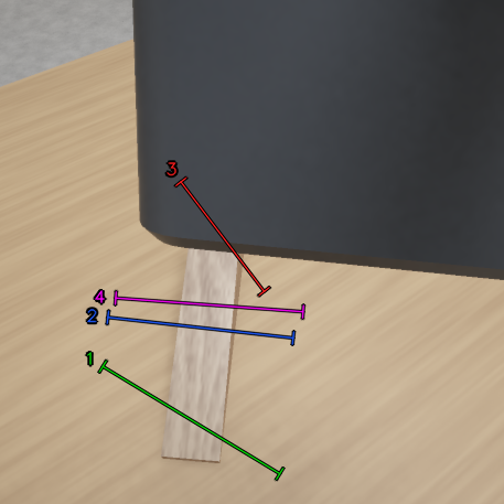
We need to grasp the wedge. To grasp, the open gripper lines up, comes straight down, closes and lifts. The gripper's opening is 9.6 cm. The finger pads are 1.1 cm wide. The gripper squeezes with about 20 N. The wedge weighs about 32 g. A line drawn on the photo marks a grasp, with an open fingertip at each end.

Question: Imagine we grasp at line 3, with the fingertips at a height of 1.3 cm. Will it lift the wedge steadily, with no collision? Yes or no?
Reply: No
